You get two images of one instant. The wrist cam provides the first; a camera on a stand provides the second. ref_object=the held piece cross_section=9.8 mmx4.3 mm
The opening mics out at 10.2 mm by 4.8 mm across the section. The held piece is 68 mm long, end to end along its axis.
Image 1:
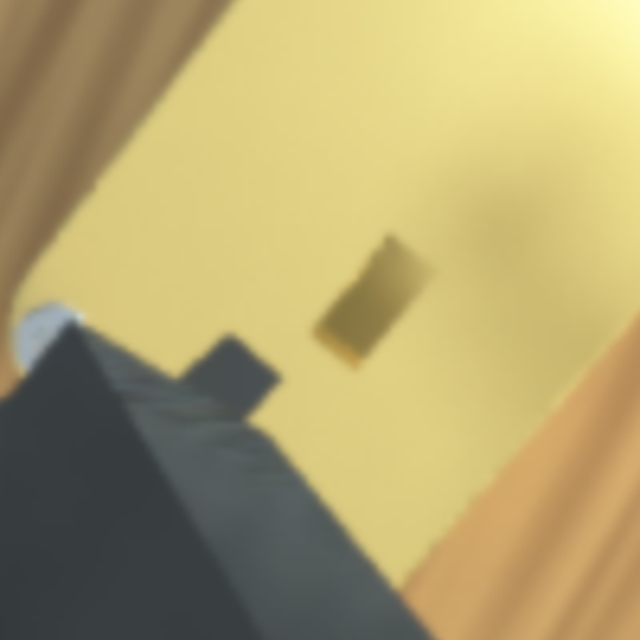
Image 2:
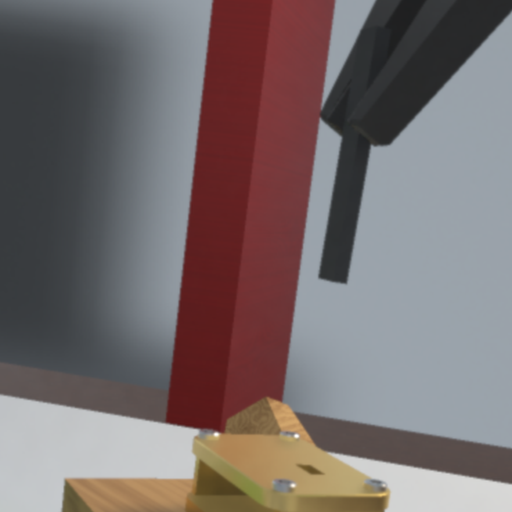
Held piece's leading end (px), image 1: (205, 413)
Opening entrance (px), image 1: (372, 303)
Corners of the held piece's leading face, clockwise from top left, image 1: (230, 330), (284, 378), (182, 494), (128, 448)
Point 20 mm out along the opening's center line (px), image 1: (320, 343)
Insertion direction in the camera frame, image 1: [0.35, -0.25, 0.90]
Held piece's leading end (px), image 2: (332, 281)
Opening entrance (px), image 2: (310, 469)
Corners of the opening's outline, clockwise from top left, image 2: (295, 464), (309, 464), (325, 474), (311, 474)
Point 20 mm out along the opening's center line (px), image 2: (319, 402)
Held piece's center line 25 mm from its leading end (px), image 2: (347, 191)
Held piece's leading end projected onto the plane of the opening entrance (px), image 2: (306, 468)
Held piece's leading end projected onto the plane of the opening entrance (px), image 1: (372, 286)

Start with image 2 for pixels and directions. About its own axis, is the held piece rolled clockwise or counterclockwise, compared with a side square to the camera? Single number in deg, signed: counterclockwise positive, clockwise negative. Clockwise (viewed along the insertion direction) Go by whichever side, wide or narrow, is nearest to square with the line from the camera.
27

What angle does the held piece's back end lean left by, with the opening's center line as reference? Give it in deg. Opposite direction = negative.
-2

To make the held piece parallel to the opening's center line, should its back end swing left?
Yes

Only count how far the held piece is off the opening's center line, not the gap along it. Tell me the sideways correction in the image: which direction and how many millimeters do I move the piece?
Right, 1.2 mm
